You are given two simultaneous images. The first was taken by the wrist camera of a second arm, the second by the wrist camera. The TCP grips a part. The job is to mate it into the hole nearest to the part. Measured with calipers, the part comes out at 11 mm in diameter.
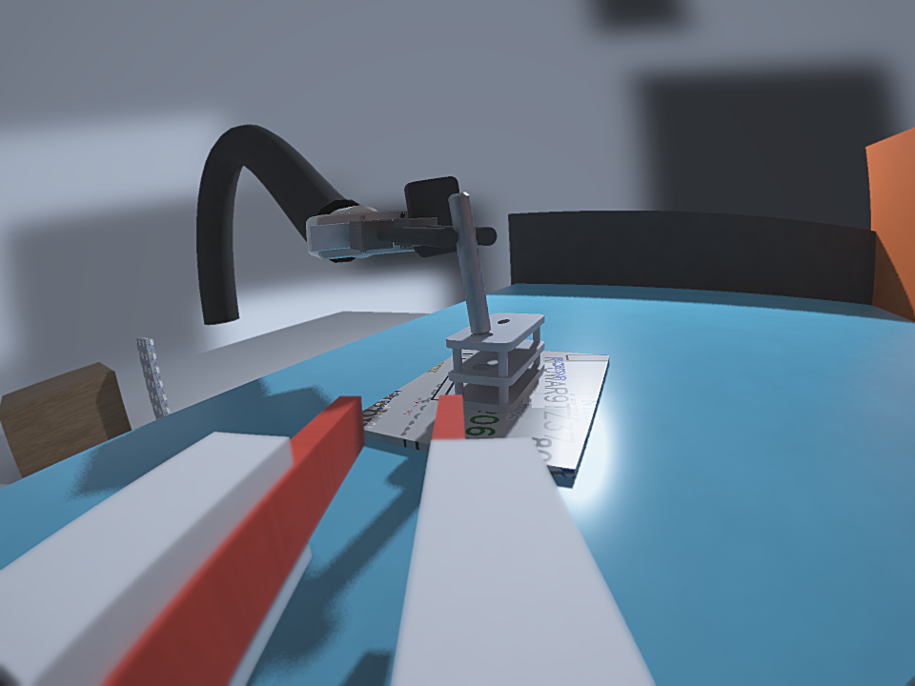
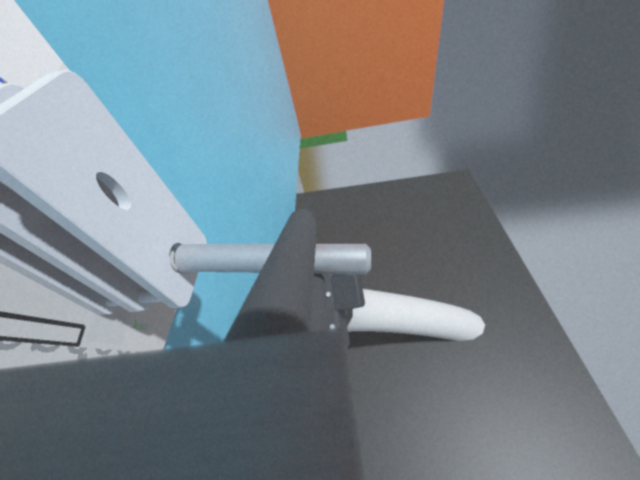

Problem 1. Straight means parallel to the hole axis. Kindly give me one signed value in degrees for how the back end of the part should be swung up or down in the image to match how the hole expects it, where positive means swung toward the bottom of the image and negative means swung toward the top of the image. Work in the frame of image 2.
-6°

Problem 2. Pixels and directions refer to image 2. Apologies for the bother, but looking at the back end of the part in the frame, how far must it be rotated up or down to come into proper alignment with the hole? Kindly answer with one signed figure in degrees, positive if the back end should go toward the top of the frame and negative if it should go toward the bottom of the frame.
+6°

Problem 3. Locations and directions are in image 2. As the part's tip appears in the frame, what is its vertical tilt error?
Tip tilted up
